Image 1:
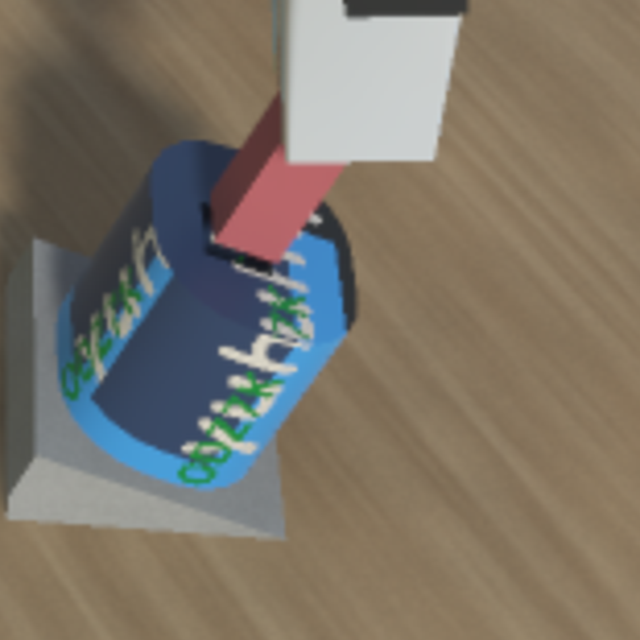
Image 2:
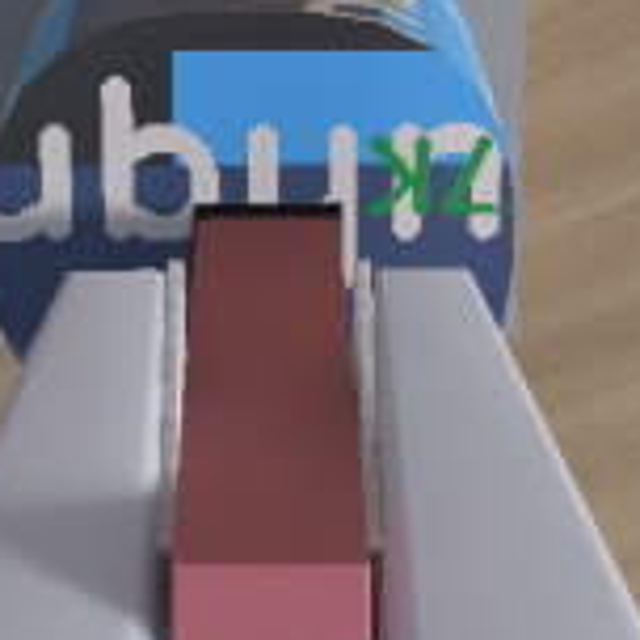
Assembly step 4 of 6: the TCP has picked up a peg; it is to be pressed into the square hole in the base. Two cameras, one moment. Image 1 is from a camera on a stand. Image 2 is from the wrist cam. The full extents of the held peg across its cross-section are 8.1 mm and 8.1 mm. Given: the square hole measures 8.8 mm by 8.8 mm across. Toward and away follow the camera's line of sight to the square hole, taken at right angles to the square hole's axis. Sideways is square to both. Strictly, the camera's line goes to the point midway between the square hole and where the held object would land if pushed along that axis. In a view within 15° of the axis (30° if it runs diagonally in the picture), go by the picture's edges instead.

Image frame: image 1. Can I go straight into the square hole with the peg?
Yes. It's lined up and straight, so slide it straight in.
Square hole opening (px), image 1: (236, 238)
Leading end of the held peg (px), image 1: (243, 229)
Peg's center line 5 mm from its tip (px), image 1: (262, 200)
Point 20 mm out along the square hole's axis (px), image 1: (316, 121)
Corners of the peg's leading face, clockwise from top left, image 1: (209, 194), (271, 216), (276, 264), (213, 242)
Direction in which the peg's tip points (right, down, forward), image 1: [-0.38, 0.76, 0.53]
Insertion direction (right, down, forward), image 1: [-0.38, 0.76, 0.53]
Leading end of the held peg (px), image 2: (268, 285)
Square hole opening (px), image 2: (267, 275)
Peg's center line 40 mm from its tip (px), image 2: (270, 593)
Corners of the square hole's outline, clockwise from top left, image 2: (190, 202), (343, 202), (342, 346), (192, 347)
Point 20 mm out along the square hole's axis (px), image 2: (267, 403)
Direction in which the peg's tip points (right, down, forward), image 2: [-0.03, -0.29, 0.96]
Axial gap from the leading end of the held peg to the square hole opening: 0.0017 m
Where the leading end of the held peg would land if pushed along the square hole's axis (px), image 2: (268, 275)
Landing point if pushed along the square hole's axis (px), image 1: (236, 239)
